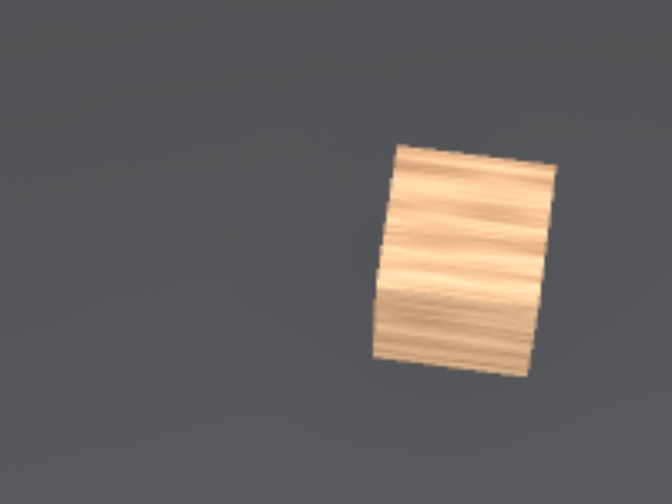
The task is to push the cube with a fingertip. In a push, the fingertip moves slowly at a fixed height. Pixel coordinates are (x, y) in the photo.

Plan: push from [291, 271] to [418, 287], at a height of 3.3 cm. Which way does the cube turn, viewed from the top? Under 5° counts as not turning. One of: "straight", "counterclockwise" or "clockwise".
counterclockwise
